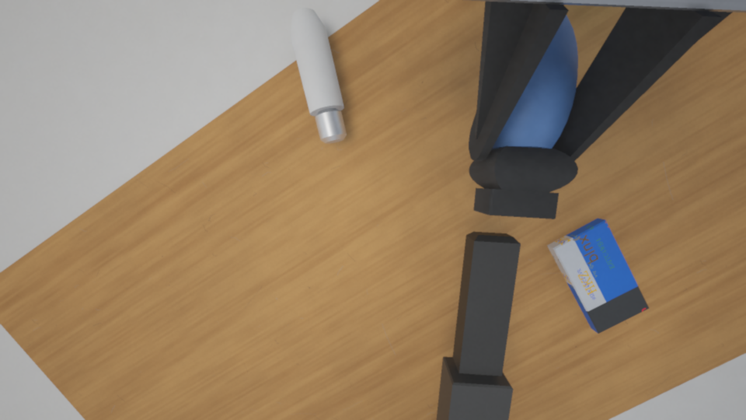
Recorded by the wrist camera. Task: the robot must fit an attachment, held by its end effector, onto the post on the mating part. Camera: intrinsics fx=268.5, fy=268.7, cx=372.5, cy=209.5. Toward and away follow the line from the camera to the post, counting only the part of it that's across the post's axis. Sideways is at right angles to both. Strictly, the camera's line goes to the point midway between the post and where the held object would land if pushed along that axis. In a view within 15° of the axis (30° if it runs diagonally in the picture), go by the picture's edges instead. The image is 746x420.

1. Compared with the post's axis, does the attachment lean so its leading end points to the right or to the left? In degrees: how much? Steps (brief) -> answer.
Leading end at (511, 214)
30 mm back along its center line: (521, 131)
If it were straight, that would be at (522, 130)
The difference has a component of 1.6 px to the left
At about 3.21 px/mm, that's 1.6 / 3.21 = 0.5 mm
Its back end leans asin(0.5 / 30) = 1° that way, so its leading end points to the right
Final answer: right, 1°

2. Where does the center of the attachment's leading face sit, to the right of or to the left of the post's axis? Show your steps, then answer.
Leading end at (511, 214), post at (492, 234)
Gap along the axis ≈ 8.0 mm
Pushed straight on, it lands at (508, 235)
Its miss has a component of 15.9 px to the right
Scale that way ≈ 2.96 px/mm
Offset = 15.9 / 2.96 = 5.4 mm
Final answer: right

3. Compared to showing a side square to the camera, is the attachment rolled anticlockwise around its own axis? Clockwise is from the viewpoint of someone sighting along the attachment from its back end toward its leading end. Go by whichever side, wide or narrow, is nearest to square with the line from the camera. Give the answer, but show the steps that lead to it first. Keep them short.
Across its leading end, its midline runs from (479, 212) to (543, 216)
Square to the camera, that would run from (478, 211) to (548, 218)
So it's rolled about 27° anticlockwise
Final answer: yes
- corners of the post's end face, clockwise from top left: (473, 231), (506, 233), (513, 236), (478, 234)
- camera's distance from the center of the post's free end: 11.1 cm
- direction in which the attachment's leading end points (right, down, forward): [-0.06, 0.99, 0.11]
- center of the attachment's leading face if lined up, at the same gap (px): (495, 213)
